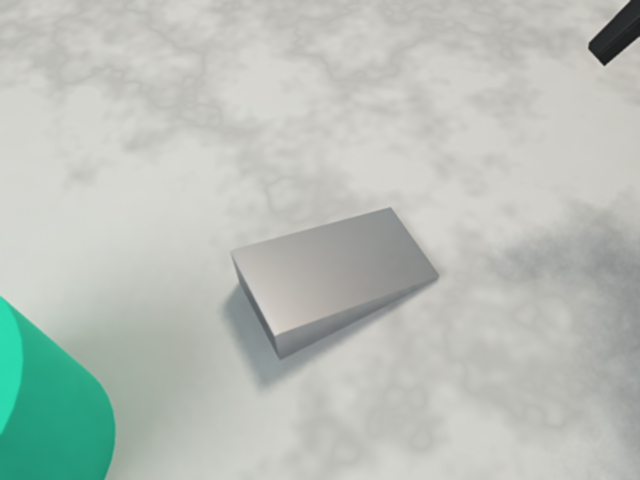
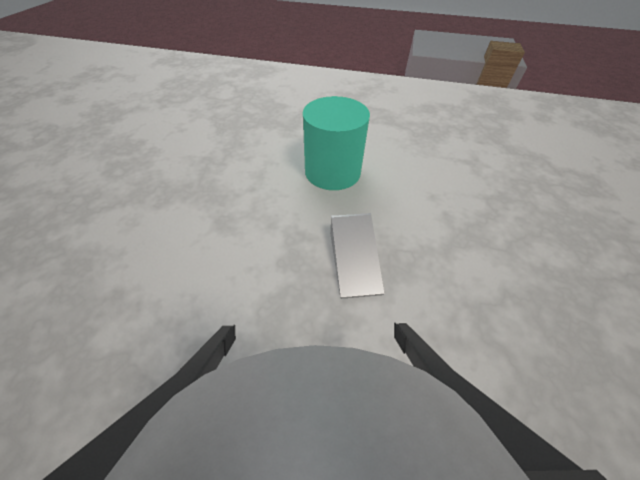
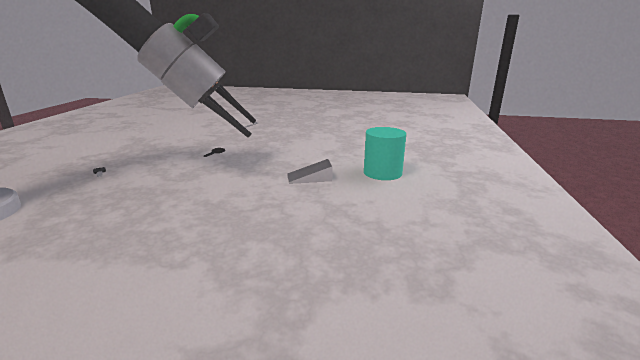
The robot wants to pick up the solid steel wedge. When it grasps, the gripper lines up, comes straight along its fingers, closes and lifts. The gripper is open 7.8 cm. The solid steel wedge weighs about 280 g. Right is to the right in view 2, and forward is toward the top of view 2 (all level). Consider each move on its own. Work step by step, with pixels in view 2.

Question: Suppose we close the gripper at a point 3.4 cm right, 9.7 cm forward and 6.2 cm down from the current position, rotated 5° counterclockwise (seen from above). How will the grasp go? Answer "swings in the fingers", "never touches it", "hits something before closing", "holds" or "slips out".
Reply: Open fingertips: (311, 251) and (399, 243)
Their height above the table: 1.2 cm
Way in: clear.
The fingers overlap it by 0.6 cm from their tips.
Width at the pads: 3.5 cm
Once gripped, the pads press on it head-on.
Weight: about 280 g
Center of mass: (354, 247)
The pads can hold that.
Answer: holds

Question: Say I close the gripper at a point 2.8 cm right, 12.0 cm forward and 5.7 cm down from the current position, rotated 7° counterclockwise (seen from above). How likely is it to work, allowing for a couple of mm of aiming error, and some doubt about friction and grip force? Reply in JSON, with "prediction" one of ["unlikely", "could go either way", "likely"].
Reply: Open fingertips: (304, 227) and (389, 218)
Their height above the table: 1.8 cm
Way in: clear.
The fingers overlap it by 0.9 cm from their tips.
Width at the pads: 3.5 cm
Once gripped, the pads press on it head-on.
Weight: about 280 g
Center of mass: (354, 247)
The pads can hold that.
Answer: {"prediction": "likely"}

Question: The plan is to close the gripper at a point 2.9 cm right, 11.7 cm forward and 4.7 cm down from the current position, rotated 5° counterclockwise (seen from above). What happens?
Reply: Open fingertips: (304, 221) and (392, 214)
Their height above the table: 2.8 cm
Way in: clear.
Between the pads: nothing. They close 0.3 cm short of it.
Answer: The fingers miss it, and close on air.
